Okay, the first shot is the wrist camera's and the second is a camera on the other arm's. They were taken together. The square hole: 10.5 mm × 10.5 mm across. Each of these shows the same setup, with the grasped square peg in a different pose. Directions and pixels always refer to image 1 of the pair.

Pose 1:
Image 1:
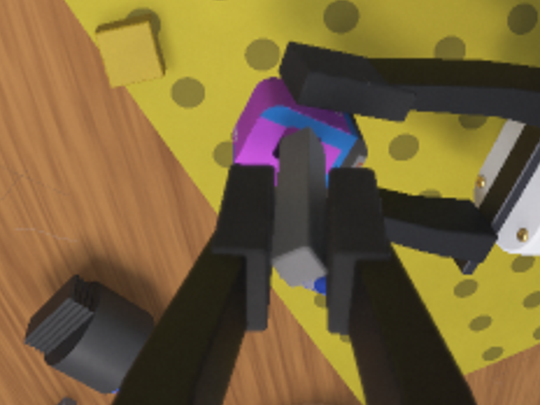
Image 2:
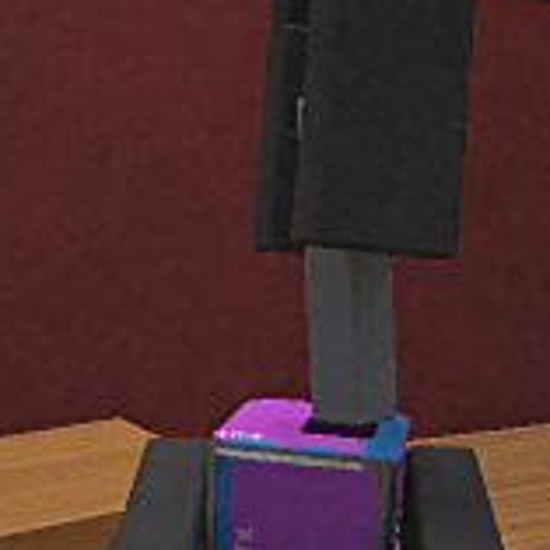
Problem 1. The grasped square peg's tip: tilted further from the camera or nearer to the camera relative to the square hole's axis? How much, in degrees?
Nearer, 2 degrees
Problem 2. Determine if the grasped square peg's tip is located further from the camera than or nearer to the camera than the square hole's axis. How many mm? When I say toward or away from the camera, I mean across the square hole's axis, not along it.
Nearer, 1 mm
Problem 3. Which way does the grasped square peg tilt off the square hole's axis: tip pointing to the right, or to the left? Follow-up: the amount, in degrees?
Right, 8 degrees
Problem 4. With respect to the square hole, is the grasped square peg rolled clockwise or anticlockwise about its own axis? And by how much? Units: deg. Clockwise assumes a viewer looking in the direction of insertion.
Clockwise, 33 degrees
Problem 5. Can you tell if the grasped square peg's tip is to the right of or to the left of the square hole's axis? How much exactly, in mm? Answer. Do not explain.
Right, 2 mm
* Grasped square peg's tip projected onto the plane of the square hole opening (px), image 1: [302, 142]

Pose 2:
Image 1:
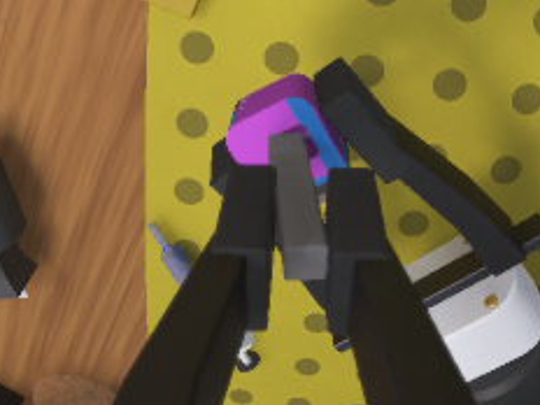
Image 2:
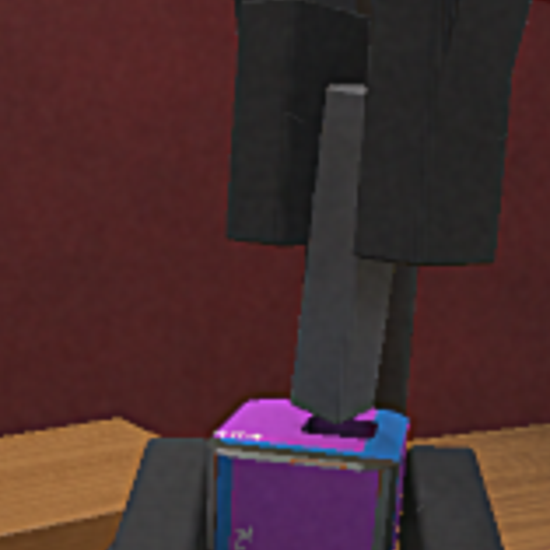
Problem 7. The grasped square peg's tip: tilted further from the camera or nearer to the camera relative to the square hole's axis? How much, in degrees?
Nearer, 5 degrees
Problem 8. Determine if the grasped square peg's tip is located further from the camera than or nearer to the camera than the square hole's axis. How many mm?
0 mm
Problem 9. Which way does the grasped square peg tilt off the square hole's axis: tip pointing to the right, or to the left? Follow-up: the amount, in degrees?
Left, 8 degrees
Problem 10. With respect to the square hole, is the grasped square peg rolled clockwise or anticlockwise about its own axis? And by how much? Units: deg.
Clockwise, 29 degrees
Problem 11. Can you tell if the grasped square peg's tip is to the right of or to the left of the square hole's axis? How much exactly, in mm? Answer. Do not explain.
Left, 2 mm
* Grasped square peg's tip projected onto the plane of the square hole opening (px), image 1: [285, 144]

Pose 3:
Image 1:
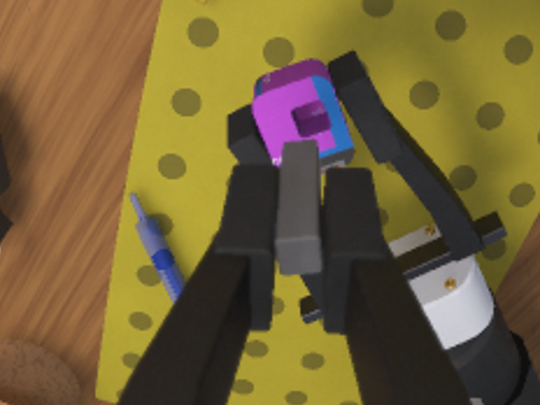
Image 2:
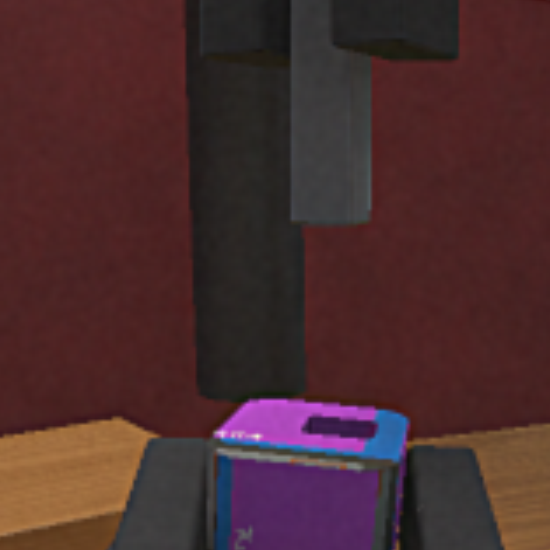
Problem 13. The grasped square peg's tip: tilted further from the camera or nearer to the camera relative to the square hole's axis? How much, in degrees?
Nearer, 1 degree
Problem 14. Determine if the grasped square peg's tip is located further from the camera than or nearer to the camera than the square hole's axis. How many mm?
Nearer, 2 mm
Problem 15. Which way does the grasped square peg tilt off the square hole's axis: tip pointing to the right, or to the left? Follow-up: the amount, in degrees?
Right, 3 degrees
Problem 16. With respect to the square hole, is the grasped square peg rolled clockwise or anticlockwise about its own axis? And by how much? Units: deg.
Clockwise, 13 degrees
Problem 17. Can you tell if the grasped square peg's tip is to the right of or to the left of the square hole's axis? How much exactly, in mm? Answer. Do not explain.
Left, 4 mm
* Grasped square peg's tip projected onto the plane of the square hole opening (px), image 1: [297, 115]
